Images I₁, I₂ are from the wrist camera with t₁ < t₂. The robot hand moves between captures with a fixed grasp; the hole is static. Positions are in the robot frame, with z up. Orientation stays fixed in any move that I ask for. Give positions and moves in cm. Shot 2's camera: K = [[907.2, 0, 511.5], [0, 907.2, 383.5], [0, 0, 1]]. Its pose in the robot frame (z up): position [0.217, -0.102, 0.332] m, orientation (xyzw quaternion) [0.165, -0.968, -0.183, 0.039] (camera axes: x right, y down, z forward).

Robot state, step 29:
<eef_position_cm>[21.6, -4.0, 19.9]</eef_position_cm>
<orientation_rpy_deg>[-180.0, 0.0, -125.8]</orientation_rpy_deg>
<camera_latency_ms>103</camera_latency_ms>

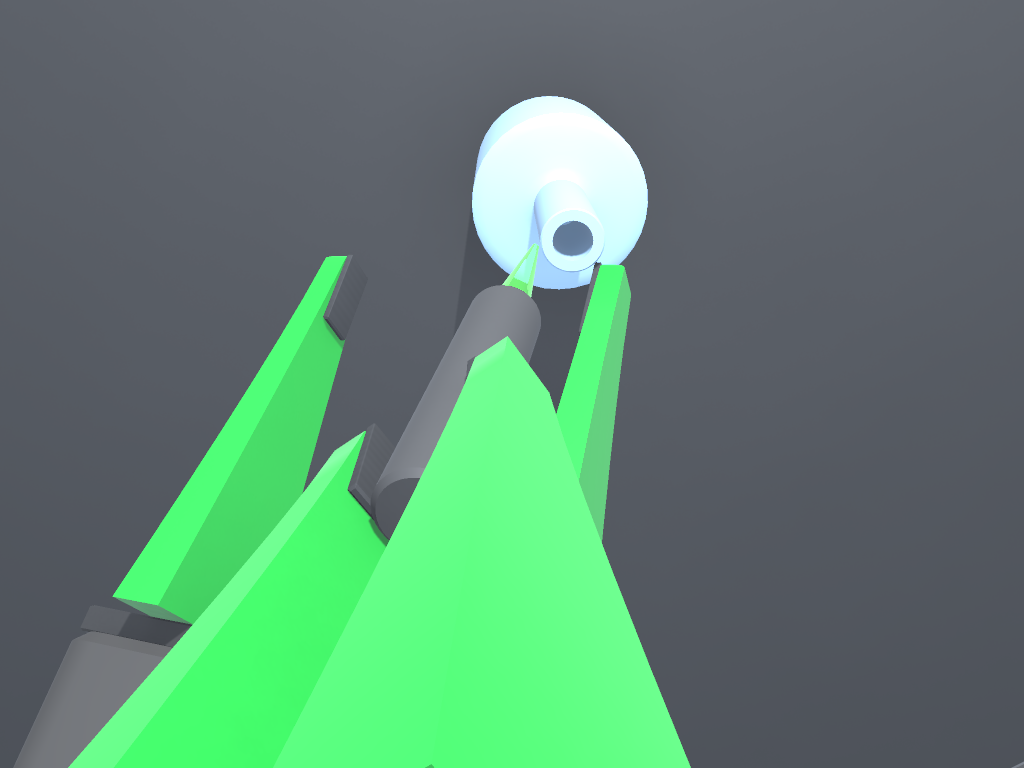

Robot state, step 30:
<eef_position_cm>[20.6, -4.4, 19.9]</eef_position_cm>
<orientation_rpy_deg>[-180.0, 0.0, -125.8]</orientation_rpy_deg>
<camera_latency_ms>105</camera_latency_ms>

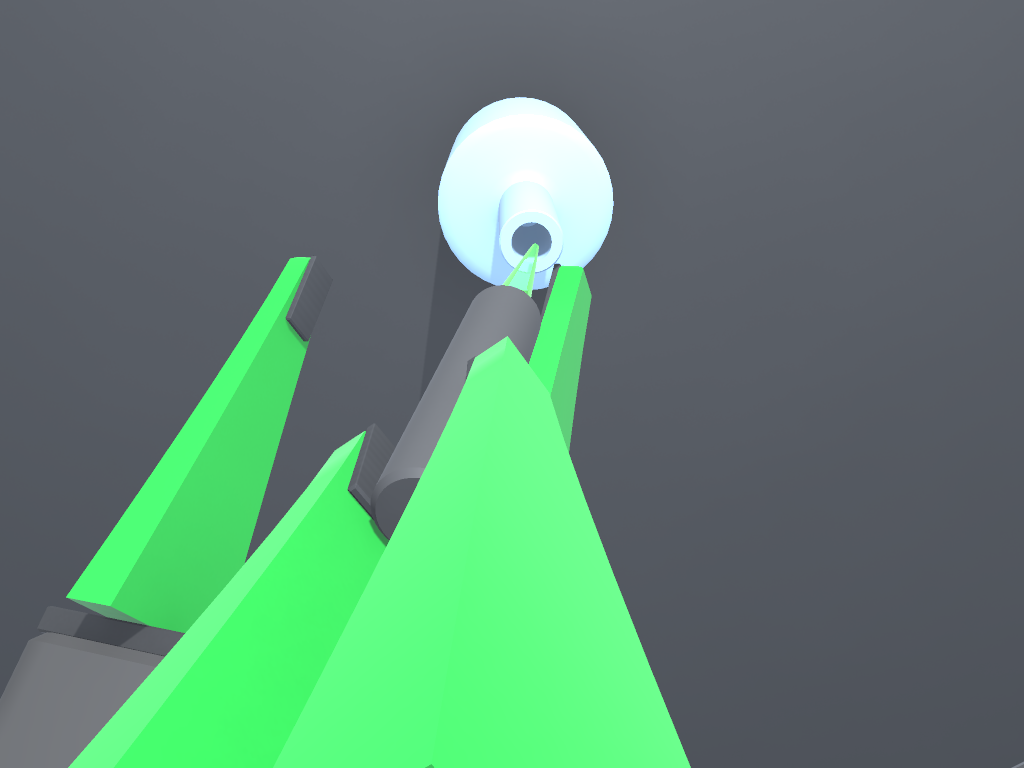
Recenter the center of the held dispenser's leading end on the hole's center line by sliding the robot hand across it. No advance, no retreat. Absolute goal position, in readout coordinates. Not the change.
[20.7, -4.4, 19.9]
